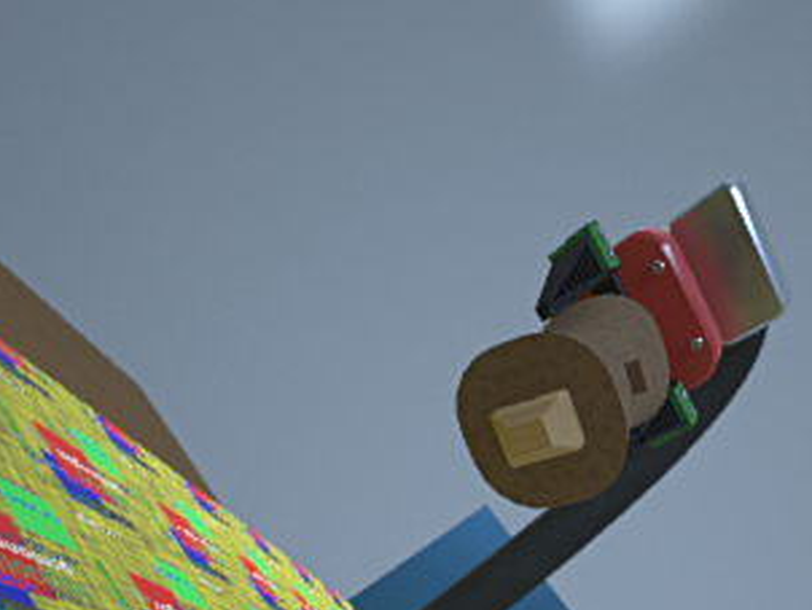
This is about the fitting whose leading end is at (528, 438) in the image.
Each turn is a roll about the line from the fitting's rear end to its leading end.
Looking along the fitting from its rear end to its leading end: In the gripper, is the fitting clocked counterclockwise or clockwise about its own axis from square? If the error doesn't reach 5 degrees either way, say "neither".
Counterclockwise
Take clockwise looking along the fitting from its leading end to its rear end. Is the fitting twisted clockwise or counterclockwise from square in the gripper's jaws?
Clockwise
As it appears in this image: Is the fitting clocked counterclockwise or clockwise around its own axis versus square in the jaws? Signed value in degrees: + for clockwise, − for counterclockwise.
13
